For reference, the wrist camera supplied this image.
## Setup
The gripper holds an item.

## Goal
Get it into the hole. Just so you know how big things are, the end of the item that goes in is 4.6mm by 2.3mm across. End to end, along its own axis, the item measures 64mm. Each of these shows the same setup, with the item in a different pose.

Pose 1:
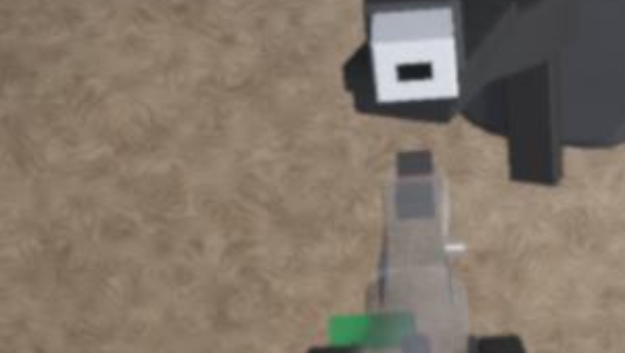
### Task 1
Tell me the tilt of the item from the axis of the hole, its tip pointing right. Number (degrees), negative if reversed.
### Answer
0
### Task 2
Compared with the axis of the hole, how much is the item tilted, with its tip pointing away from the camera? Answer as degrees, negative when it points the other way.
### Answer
0
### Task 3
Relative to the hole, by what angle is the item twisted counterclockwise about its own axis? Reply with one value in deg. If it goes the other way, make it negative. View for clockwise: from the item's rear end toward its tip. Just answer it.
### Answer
0
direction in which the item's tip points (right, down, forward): [0.02, -0.47, 0.88]

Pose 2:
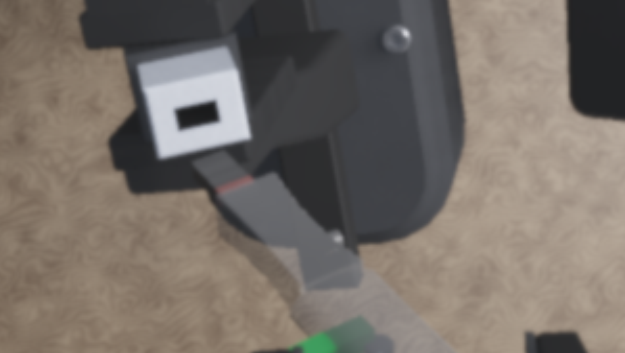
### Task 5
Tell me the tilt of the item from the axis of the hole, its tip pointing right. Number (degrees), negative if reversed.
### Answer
-18
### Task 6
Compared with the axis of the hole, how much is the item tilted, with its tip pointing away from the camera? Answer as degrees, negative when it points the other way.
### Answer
-19
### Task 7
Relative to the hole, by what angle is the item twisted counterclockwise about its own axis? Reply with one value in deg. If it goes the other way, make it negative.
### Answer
-3
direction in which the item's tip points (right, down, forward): [-0.56, -0.47, 0.69]

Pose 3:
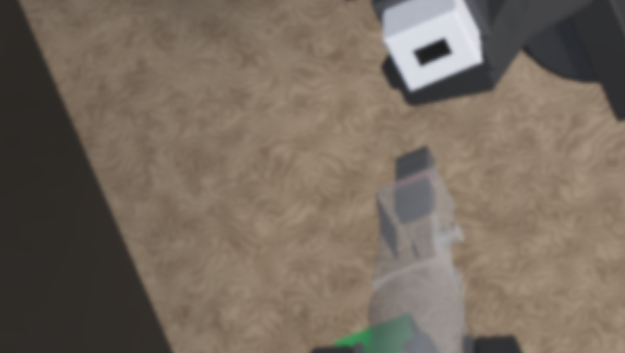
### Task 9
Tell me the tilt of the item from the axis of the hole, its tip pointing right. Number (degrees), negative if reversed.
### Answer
0
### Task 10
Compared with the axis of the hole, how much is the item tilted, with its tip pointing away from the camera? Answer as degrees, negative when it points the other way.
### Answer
0
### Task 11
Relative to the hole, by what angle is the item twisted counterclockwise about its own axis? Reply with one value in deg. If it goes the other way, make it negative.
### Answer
1
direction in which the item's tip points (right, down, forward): [0.02, -0.47, 0.88]

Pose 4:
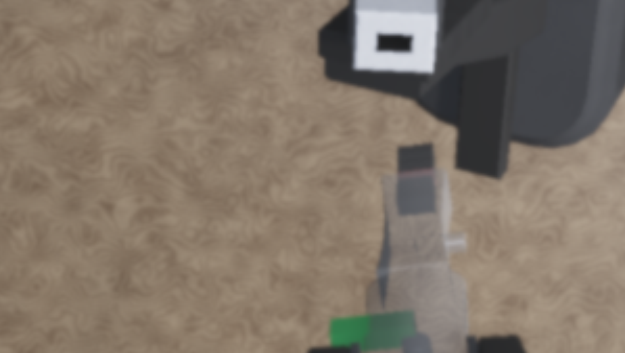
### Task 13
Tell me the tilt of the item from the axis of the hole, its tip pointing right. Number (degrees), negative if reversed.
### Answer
0
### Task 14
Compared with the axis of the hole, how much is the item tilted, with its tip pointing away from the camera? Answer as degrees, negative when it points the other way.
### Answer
-1
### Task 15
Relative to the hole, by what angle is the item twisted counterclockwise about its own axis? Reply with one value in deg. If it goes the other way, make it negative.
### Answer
11
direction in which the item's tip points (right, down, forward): [0.02, -0.49, 0.87]

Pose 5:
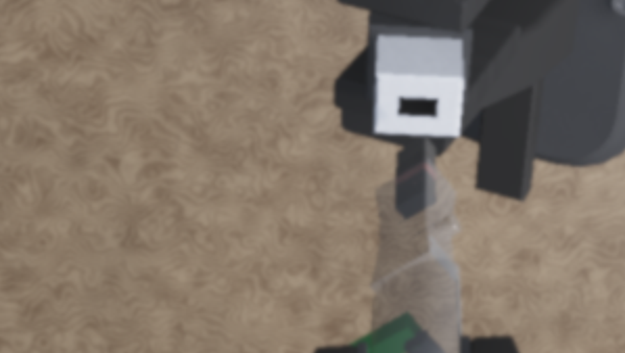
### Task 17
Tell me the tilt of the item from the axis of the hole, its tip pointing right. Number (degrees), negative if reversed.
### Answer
0
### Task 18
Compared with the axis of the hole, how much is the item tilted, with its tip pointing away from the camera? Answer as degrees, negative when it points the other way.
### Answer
2
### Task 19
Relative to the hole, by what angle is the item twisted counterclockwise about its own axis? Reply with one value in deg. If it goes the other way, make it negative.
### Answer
38
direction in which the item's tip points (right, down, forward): [0.02, -0.50, 0.87]

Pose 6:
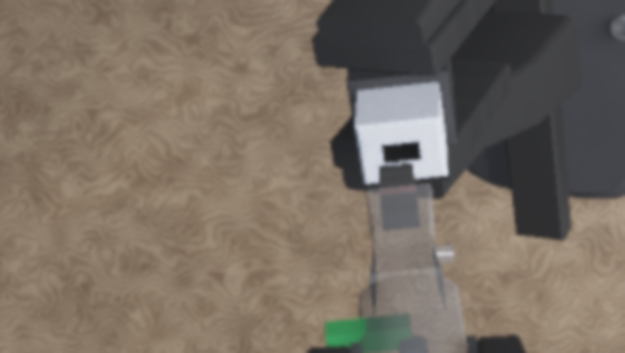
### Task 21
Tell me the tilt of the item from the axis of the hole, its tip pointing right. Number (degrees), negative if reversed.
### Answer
-3
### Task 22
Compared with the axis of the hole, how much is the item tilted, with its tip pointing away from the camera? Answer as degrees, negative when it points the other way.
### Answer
3
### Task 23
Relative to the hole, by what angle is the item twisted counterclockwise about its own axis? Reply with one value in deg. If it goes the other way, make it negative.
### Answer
-2
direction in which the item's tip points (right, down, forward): [-0.04, -0.43, 0.90]

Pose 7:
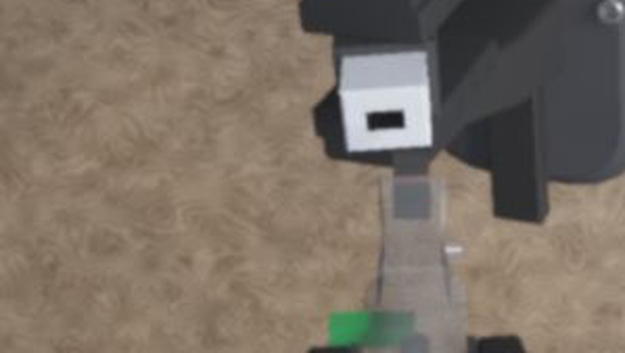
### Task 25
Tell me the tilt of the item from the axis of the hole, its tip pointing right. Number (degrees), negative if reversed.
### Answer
-1
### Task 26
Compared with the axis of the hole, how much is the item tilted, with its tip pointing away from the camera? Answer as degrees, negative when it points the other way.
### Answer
0
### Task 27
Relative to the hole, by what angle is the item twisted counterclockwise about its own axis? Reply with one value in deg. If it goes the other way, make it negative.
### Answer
-4
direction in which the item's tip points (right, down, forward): [0.00, -0.47, 0.88]

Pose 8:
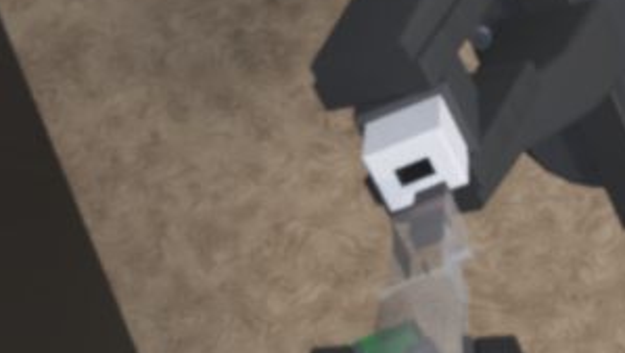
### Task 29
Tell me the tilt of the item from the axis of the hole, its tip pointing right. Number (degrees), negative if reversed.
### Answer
2
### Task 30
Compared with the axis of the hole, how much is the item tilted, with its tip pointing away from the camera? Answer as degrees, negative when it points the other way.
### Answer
4
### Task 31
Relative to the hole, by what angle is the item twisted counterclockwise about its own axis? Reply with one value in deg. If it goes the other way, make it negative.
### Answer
1
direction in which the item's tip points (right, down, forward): [0.07, -0.36, 0.93]
